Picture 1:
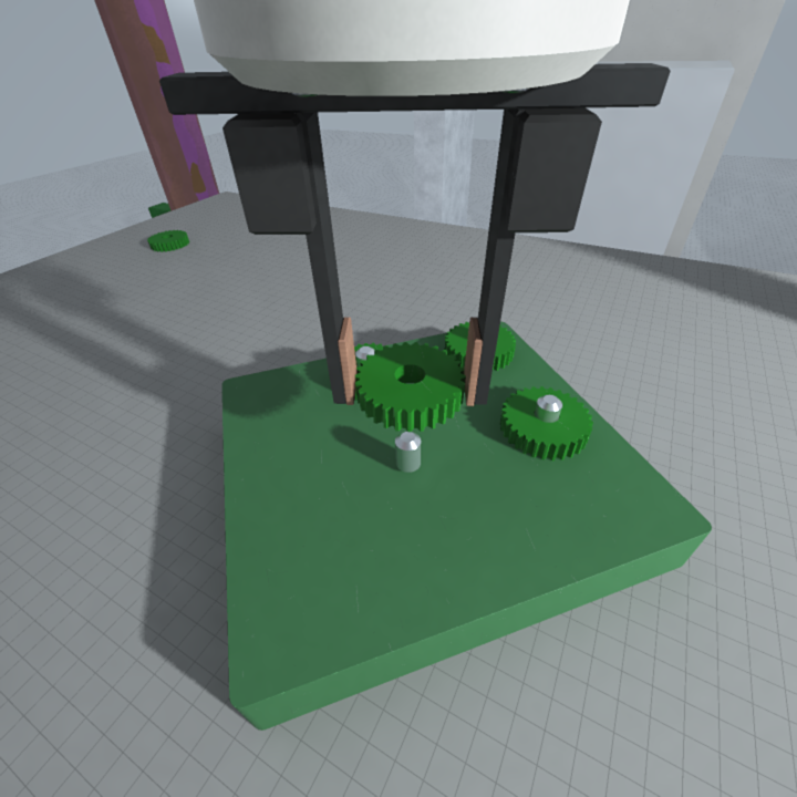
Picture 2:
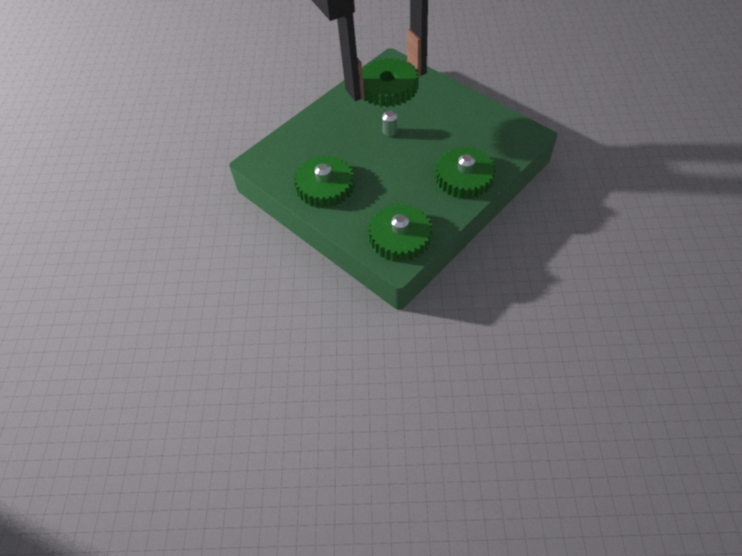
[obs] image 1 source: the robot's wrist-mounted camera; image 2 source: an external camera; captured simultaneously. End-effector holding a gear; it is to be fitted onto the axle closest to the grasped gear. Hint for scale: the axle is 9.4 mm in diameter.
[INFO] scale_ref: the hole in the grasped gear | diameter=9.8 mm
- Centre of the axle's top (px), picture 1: (407, 437)
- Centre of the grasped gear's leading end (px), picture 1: (410, 393)
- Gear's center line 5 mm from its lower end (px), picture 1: (410, 381)
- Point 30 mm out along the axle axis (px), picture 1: (406, 370)
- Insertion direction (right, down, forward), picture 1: [0.03, 0.75, 0.66]
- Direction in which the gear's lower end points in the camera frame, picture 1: [0.02, 0.74, 0.68]
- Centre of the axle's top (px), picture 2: (389, 113)
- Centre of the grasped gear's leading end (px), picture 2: (388, 87)
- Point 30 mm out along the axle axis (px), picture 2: (389, 72)
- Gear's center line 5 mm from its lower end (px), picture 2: (388, 80)
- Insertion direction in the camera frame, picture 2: [0.04, 0.55, 0.83]
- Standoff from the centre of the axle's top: 20.2 mm
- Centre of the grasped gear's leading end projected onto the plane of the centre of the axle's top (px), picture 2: (388, 114)
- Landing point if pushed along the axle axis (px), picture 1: (410, 435)

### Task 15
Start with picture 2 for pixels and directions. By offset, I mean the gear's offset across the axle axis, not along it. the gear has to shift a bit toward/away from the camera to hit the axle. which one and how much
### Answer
away, 1.1 mm

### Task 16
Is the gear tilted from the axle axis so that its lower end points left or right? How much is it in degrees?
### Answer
Right, 1°

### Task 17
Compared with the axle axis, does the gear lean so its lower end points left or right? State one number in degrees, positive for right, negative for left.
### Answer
1

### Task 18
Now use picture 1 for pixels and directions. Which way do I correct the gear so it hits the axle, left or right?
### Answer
left

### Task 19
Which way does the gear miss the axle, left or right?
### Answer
right
